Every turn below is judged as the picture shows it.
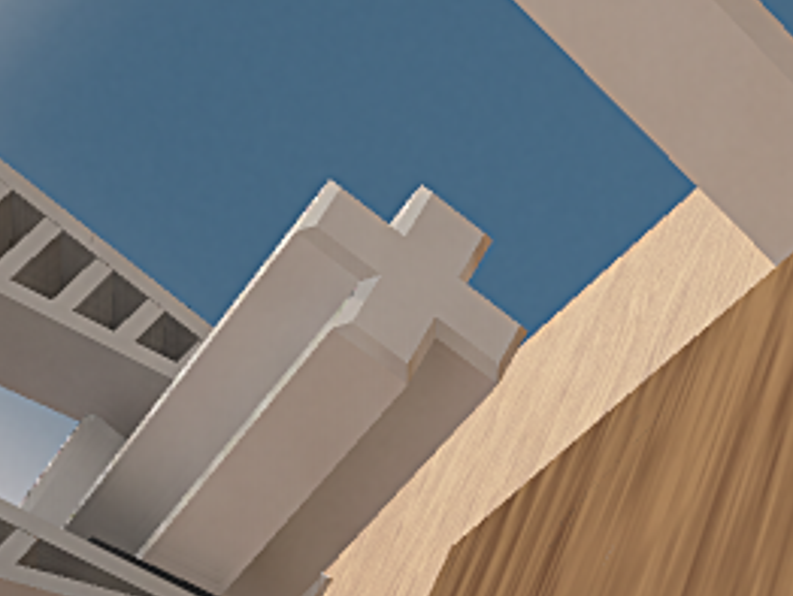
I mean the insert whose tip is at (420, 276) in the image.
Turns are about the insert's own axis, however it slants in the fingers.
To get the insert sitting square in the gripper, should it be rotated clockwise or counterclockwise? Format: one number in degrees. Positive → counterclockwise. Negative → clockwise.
-7
